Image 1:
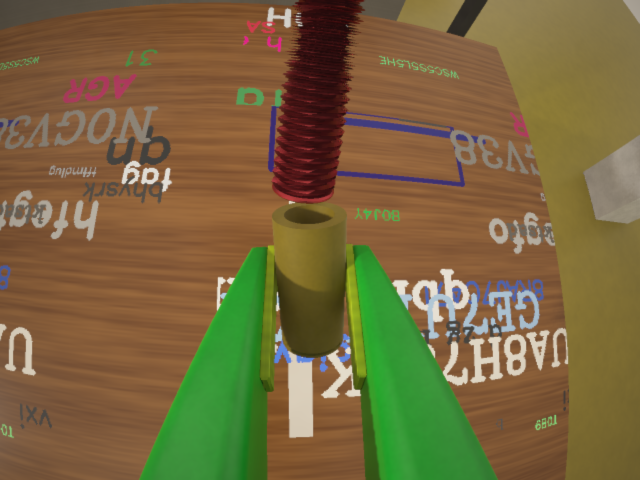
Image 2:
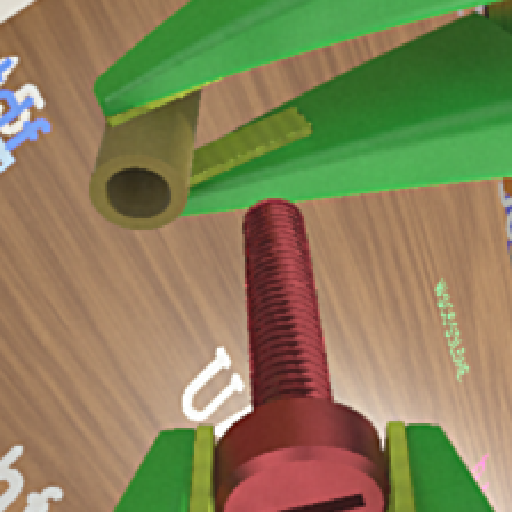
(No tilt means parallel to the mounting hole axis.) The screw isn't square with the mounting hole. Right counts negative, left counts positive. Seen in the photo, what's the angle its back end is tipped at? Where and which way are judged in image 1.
-8°
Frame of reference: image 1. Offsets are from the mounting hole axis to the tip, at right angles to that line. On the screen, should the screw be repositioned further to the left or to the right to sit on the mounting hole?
It should be repositioned further to the right.
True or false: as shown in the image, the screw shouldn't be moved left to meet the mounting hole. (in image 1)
True
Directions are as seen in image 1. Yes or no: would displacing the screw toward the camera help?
No
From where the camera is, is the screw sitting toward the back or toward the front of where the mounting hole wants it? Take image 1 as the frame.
front
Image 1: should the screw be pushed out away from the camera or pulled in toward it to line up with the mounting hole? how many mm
pushed out away from the camera, 19.3 mm
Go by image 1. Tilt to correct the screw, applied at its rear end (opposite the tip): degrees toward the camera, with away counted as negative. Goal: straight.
-6°
